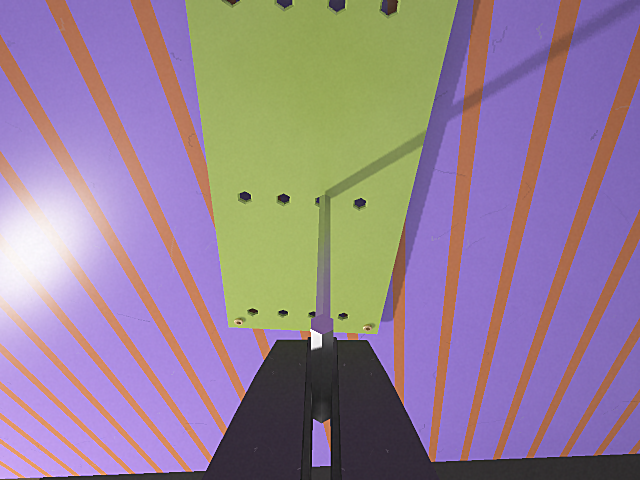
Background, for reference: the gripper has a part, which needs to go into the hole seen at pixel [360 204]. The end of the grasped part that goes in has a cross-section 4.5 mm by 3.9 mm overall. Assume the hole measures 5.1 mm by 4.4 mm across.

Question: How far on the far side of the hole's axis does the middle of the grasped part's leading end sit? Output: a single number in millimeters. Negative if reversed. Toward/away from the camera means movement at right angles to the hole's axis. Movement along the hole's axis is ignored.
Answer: -4

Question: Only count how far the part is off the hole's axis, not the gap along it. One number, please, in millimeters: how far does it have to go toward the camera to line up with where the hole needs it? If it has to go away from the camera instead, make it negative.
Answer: -4 mm

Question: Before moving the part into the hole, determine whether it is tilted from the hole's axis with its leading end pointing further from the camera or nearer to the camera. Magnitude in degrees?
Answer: further, 1°

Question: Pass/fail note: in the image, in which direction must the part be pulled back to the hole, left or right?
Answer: Right
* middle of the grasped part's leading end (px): [324, 198]
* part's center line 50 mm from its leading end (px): [323, 301]
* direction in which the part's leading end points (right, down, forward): [0.02, -0.64, 0.77]
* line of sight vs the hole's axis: 35°
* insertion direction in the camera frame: [0.01, -0.64, 0.77]
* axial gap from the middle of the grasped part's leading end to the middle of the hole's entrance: 1 mm
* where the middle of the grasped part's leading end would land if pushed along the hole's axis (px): [324, 197]
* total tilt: 1°
